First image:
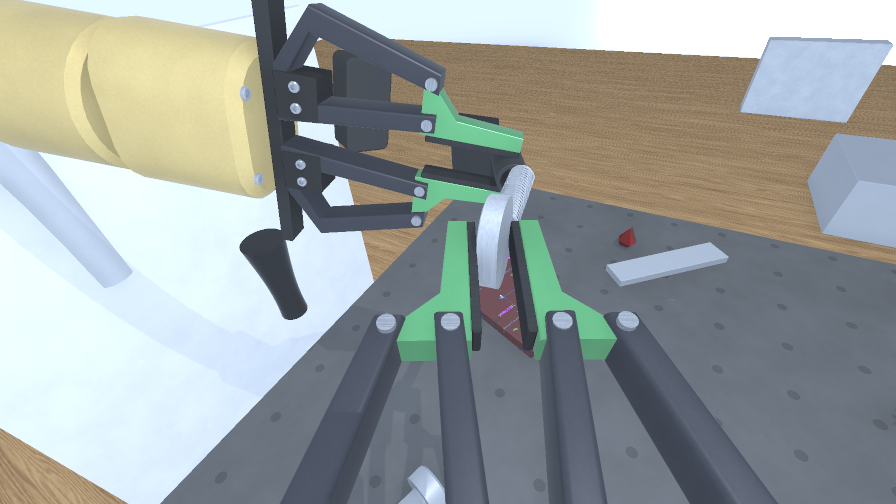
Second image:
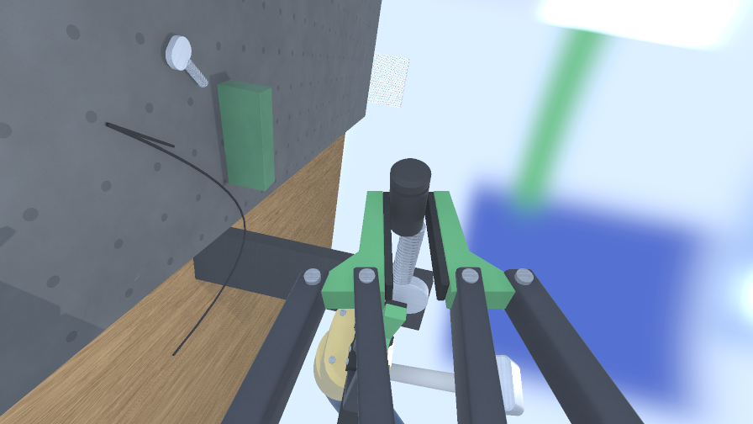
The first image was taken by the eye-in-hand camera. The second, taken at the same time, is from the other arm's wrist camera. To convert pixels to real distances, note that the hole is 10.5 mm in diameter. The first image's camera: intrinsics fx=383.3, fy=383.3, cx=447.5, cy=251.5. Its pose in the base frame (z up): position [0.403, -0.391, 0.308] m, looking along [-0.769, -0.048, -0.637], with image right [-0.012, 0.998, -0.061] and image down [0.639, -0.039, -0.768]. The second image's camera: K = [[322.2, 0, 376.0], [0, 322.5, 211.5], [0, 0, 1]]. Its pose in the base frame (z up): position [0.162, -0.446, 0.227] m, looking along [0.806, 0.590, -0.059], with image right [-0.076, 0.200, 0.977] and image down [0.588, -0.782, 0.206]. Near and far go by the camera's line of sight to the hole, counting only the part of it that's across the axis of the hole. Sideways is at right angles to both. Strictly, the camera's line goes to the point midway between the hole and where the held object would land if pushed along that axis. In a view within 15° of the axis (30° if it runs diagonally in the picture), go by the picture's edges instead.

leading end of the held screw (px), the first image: (521, 176)
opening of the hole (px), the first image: (513, 180)
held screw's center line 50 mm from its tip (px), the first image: (489, 257)
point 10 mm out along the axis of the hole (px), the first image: (516, 191)
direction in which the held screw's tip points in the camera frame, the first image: [0.33, -0.61, 0.72]
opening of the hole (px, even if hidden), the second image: (405, 223)
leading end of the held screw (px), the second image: (414, 224)
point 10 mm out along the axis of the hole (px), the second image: (404, 236)
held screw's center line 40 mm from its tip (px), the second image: (398, 289)
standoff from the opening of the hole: 3.5 mm
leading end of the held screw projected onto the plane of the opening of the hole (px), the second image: (415, 219)
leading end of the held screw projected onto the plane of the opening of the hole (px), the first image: (520, 172)
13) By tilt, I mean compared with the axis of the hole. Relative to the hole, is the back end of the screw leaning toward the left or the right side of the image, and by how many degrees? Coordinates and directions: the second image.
Toward the left side, 6 degrees
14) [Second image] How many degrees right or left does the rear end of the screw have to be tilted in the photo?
6° right.
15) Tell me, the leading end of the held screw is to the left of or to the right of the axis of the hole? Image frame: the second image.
right
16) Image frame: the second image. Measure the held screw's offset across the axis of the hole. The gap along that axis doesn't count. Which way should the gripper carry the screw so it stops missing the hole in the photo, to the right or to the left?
It should carry it to the left.
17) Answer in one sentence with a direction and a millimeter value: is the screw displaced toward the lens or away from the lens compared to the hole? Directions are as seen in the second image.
It is displaced 2.6 mm away from the lens.
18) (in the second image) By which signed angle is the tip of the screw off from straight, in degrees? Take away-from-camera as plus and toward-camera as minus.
+18°
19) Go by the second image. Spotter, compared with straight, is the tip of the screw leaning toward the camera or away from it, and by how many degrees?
Away from the camera, 18°
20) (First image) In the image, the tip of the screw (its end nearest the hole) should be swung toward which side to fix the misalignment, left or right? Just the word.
left
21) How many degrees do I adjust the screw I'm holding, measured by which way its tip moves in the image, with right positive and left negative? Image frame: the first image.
-19°
